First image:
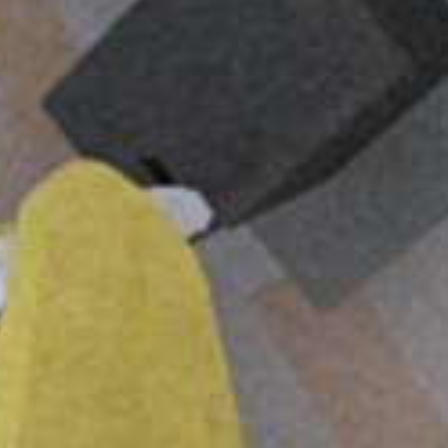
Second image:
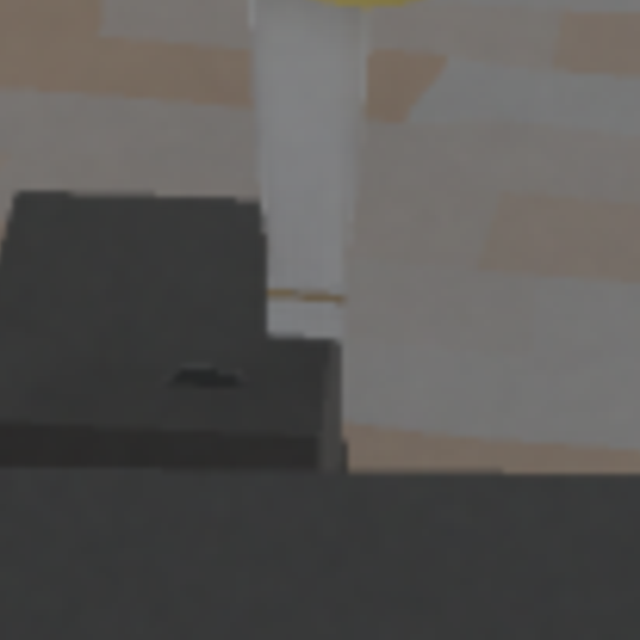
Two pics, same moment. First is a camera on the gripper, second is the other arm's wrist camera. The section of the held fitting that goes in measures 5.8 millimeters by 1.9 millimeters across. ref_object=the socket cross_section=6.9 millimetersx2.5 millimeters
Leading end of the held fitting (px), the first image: [199, 205]
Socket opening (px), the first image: [158, 172]
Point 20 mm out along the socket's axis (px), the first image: [86, 197]
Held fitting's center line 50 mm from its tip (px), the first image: [13, 272]
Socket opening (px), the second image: [207, 377]
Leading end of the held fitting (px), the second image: [307, 332]
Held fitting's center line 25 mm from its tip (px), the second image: [309, 28]
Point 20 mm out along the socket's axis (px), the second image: [204, 145]
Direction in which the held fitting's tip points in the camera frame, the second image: [0.03, 0.95, 0.30]
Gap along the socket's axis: 2.7 mm
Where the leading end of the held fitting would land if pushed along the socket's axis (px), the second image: [307, 362]
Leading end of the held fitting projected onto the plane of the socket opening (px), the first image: [207, 202]

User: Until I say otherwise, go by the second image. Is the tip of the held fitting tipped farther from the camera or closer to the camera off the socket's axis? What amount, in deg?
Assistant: Closer, 4 deg

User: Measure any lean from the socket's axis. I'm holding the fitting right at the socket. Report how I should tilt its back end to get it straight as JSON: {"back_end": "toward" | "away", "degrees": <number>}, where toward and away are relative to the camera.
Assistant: {"back_end": "toward", "degrees": 4}

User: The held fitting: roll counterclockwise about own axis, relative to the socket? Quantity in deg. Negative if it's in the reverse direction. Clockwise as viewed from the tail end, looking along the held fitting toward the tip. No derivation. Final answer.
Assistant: -6

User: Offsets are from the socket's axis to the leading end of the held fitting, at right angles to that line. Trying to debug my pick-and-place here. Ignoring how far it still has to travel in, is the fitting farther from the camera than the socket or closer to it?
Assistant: Farther

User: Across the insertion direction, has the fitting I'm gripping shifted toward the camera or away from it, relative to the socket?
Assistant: It has shifted away from the camera.

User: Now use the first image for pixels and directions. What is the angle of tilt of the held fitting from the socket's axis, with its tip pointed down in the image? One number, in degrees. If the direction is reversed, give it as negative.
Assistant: 1

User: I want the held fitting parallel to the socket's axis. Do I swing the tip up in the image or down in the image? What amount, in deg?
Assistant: Up, 1 deg
